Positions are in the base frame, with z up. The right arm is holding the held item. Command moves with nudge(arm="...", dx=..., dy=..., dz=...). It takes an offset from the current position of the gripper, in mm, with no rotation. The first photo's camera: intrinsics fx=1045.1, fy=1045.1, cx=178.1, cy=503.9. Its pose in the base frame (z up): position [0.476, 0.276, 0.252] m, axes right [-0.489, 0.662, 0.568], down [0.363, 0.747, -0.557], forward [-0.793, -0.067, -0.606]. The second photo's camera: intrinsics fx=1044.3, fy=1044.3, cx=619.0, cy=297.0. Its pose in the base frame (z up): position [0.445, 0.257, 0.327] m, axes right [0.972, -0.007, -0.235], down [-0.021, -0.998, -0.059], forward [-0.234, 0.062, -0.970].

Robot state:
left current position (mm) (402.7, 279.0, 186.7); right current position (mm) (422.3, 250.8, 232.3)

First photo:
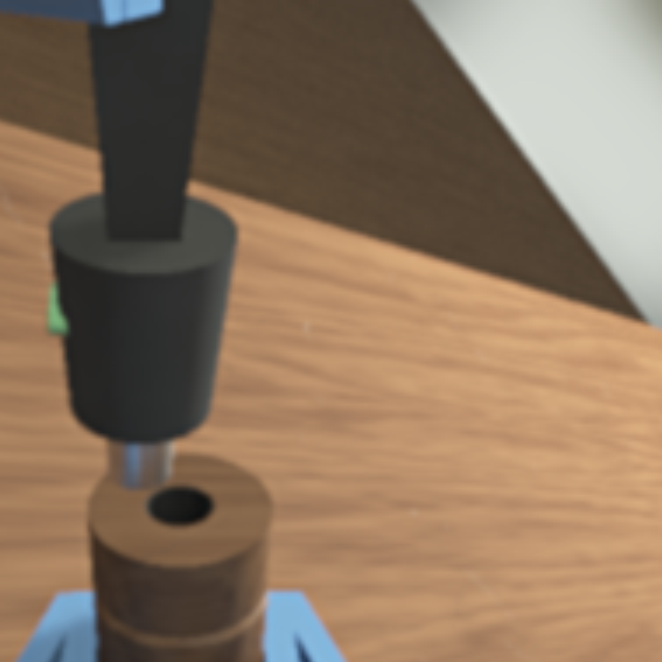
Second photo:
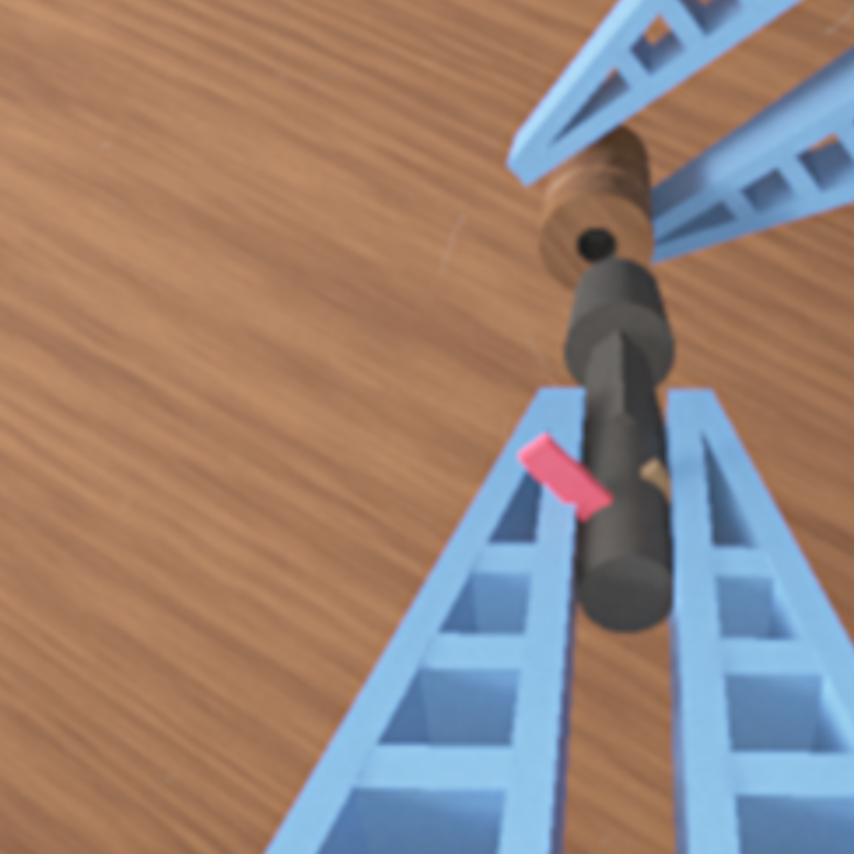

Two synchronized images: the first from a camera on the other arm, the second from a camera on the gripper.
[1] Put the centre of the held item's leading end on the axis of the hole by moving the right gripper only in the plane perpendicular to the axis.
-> nudge(arm="right", dx=-2.2, dy=1.6, dz=1.6)
